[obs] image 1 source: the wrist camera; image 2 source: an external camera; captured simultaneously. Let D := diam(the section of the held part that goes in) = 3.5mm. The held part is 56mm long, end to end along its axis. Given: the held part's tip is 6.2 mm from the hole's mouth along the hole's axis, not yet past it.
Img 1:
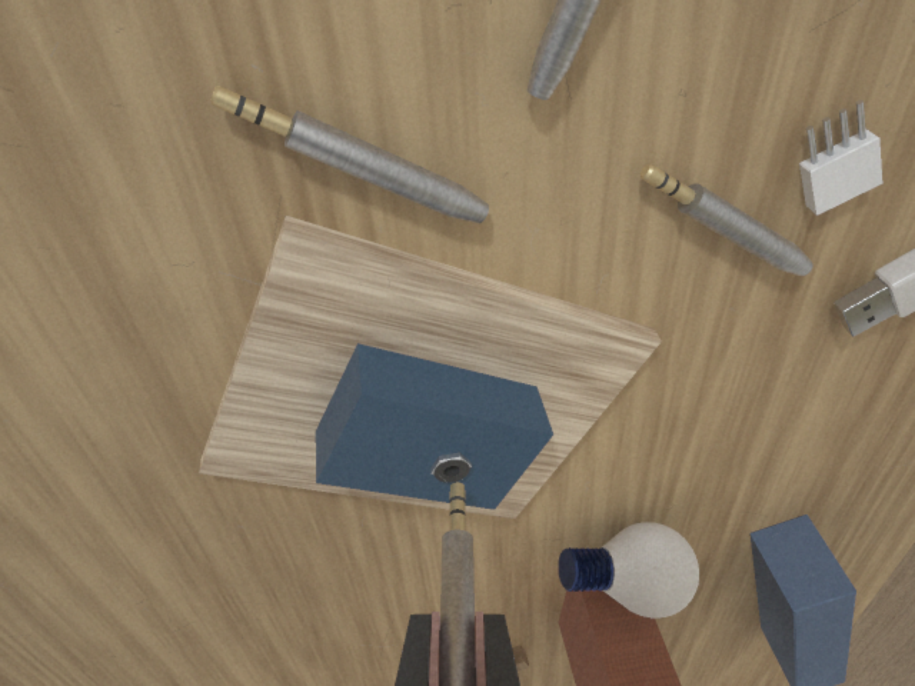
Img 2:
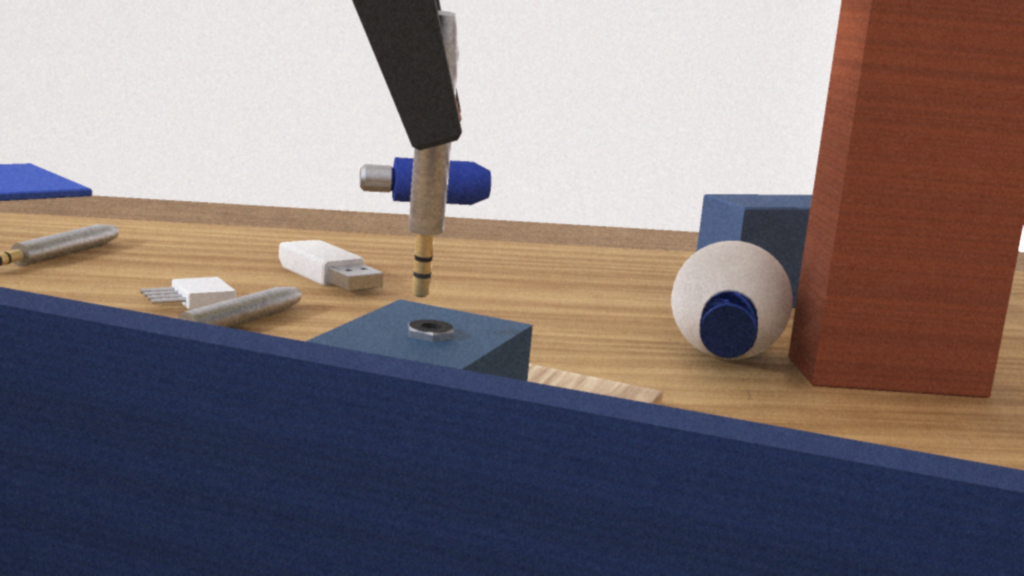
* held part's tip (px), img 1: (457, 485)
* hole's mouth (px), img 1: (451, 471)
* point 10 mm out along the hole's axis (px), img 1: (458, 505)
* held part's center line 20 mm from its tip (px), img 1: (457, 563)
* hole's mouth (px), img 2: (431, 326)
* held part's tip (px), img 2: (420, 294)
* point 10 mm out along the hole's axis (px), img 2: (434, 277)
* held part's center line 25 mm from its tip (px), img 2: (430, 175)
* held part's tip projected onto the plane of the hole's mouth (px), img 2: (418, 324)
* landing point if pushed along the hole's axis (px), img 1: (453, 464)

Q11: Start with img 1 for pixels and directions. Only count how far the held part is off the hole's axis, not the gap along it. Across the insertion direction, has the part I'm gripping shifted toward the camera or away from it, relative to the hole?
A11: It has shifted toward the camera.

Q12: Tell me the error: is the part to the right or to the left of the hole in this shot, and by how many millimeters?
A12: To the right, 1 millimeter

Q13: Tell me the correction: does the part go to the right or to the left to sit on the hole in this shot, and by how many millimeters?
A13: To the left, 1 millimeter

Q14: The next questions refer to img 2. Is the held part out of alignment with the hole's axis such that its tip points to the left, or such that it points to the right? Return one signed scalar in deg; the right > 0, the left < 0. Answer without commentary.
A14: -1

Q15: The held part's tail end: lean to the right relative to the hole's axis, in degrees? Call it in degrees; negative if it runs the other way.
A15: 1
